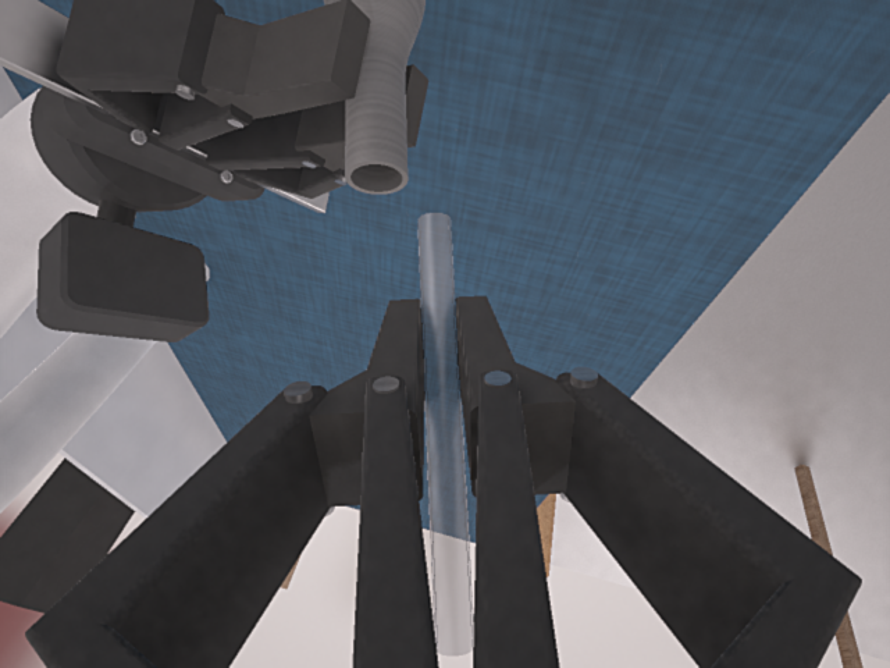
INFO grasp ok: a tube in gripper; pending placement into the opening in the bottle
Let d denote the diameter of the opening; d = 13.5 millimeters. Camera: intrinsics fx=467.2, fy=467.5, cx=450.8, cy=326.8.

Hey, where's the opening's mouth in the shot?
[376, 178]
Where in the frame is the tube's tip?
[434, 220]
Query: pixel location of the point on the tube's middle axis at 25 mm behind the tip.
[438, 308]
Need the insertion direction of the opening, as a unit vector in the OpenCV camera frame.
[-0.05, -0.97, 0.23]
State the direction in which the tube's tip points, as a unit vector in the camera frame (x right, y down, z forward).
[-0.05, -0.97, 0.22]
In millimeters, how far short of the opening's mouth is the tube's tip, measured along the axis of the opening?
8.6 mm
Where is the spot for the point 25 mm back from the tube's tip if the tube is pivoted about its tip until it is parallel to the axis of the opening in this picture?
[437, 308]
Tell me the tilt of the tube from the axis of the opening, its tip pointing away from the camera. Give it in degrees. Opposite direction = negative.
0
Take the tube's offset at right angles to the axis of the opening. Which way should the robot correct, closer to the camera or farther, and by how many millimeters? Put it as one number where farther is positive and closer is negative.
-6.8 mm
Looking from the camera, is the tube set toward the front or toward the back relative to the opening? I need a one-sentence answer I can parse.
It is set toward the back.
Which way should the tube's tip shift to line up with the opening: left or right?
left
